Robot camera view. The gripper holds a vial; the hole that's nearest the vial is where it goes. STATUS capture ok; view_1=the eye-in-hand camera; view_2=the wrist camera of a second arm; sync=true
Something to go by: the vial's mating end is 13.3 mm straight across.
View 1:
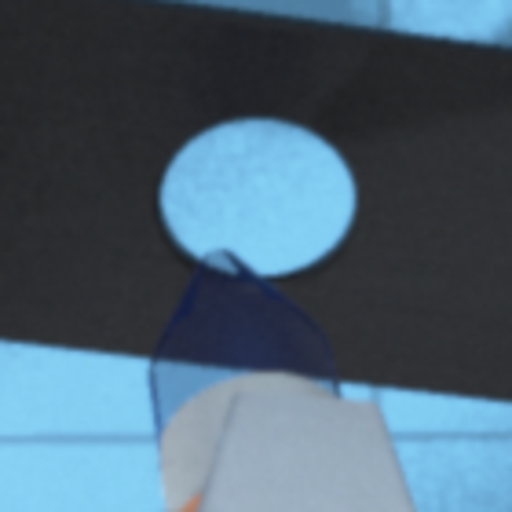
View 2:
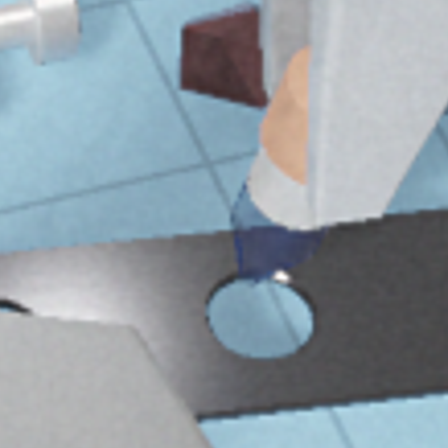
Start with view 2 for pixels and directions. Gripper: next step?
Swing the vial's tail end 10° left, pivoting on its leading end. Shift the vial 2.8 mm right and 1.0 mm farther from the camera. Then push it straight in.
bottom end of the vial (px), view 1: (219, 265)
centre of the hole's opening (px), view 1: (257, 207)
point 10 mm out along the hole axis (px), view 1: (256, 278)
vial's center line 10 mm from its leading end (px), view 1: (236, 351)
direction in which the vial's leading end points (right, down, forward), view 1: [-0.17, -0.52, 0.84]
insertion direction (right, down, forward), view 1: [-0.01, -0.47, 0.88]
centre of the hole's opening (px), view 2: (261, 313)
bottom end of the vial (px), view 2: (250, 276)
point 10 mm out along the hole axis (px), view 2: (270, 272)
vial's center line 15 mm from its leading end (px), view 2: (282, 212)
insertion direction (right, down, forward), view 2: [-0.02, 0.55, 0.83]
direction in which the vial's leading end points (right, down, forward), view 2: [-0.19, 0.53, 0.83]
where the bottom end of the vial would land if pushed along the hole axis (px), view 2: (241, 314)
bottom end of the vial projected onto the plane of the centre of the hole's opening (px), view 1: (222, 201)
